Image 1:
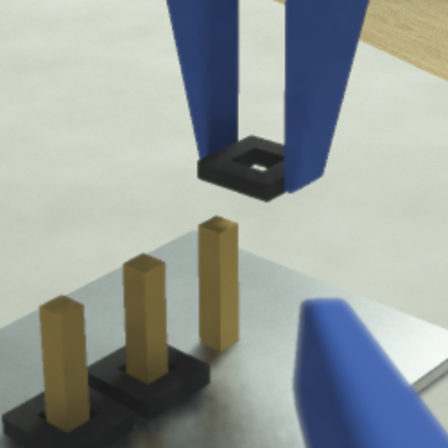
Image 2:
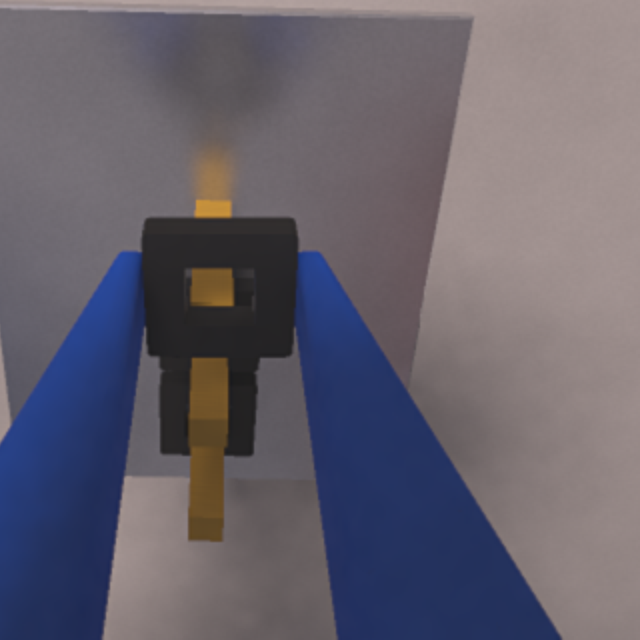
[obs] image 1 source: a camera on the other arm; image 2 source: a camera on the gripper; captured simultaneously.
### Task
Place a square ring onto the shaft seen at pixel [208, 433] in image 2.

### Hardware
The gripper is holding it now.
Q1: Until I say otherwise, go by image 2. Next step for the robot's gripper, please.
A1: Move the square ring 1.7 mm to the left and 40.1 mm further from the camera. Then slide it straight on.

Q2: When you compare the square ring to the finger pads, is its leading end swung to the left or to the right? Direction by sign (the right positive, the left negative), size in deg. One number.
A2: 0

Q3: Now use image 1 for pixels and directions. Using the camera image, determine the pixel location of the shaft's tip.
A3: (143, 262)

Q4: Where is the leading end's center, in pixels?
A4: (258, 176)

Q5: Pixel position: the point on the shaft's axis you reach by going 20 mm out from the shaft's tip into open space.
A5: (141, 183)

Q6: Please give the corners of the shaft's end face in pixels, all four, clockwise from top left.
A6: (122, 263), (143, 252), (165, 262), (144, 273)

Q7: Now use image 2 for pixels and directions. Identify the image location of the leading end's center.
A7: (220, 279)

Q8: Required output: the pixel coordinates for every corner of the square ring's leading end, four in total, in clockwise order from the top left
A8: (143, 216), (296, 216), (290, 337), (149, 336)

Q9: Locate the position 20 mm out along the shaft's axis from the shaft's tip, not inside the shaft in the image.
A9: (206, 529)

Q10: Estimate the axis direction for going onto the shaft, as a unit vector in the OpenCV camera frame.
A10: [0.00, -0.46, 0.89]

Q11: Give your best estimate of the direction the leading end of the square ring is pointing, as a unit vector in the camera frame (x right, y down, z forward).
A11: [0.00, -0.45, 0.89]

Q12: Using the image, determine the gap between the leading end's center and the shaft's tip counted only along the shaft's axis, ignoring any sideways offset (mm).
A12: 8.1 mm

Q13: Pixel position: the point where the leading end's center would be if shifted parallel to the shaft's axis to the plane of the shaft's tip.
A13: (220, 248)

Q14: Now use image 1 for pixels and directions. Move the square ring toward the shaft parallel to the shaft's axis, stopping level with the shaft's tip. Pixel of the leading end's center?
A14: (258, 206)

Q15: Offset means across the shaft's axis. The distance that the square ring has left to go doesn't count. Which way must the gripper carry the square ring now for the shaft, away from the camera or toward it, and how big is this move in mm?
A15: Toward the camera, 29.3 mm.
